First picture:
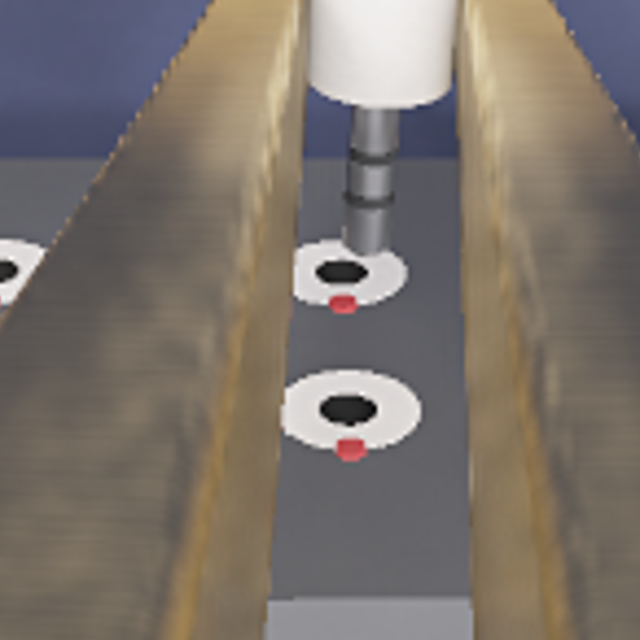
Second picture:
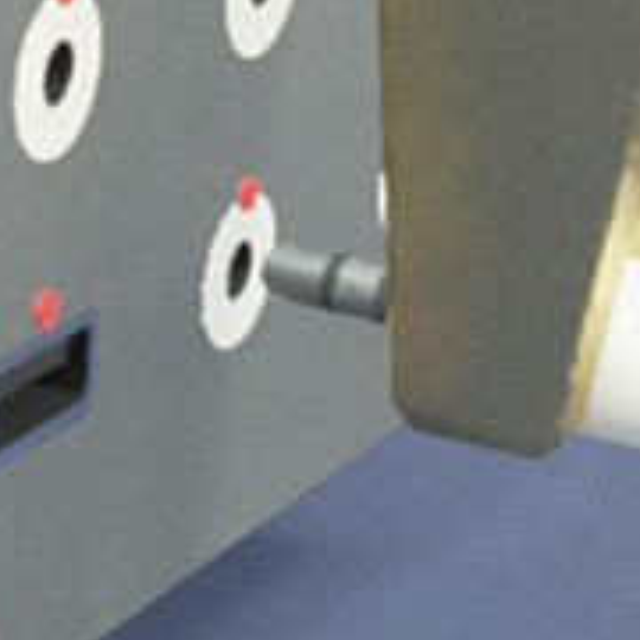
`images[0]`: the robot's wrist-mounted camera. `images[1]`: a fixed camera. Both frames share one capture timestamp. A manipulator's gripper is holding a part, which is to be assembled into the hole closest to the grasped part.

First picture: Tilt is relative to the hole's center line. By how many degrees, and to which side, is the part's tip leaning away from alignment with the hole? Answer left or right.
3 degrees, left
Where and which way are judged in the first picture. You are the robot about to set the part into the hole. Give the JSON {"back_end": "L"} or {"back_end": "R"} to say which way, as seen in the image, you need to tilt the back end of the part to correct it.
{"back_end": "L"}
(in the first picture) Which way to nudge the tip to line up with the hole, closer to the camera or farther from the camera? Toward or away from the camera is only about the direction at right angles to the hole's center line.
farther
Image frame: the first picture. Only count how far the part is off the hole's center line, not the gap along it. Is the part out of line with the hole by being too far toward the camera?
Yes
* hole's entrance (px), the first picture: (341, 272)
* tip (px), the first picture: (365, 249)
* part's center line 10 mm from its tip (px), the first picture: (374, 127)
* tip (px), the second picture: (269, 266)
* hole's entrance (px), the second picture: (239, 270)
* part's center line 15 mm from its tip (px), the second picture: (500, 321)
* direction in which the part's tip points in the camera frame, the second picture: [-0.81, -0.24, 0.53]
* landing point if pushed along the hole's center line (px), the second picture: (228, 258)
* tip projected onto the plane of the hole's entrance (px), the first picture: (364, 281)
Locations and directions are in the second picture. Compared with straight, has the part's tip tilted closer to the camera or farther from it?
Farther from the camera.
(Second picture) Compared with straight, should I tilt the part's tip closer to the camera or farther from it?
Closer to the camera.
